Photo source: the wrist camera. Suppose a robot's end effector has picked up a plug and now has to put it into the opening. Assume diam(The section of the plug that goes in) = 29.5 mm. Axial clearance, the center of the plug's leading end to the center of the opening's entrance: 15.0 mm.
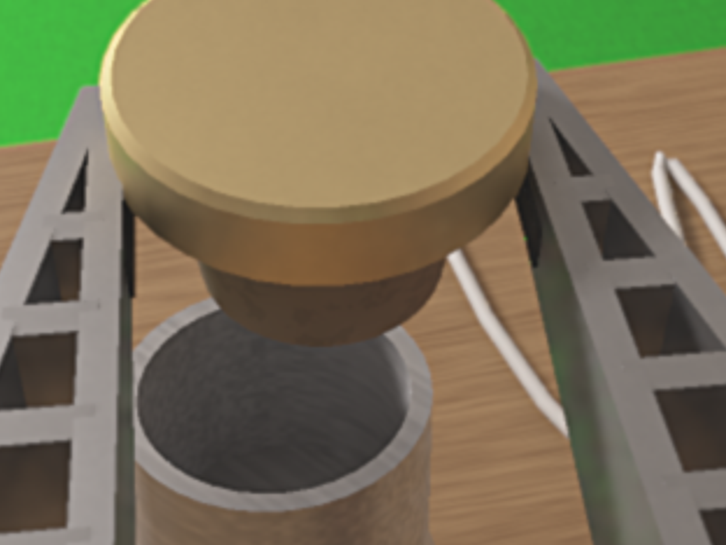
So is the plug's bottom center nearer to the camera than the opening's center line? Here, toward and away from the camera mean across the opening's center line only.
No

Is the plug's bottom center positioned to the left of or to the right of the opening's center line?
Right

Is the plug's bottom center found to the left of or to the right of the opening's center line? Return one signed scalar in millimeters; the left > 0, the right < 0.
-5.8

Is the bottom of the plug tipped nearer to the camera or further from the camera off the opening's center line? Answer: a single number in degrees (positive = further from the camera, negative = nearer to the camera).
6

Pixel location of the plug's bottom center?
[322, 253]

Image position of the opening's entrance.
[274, 389]

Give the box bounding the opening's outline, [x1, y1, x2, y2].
[136, 299, 410, 493]

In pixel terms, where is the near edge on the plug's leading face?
[327, 346]

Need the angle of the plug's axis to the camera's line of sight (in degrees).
44 degrees

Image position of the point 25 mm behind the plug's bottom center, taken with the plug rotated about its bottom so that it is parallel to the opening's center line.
[316, 52]

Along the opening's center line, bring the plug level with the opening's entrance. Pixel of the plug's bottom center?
[325, 357]

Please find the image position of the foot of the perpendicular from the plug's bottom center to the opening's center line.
[268, 284]
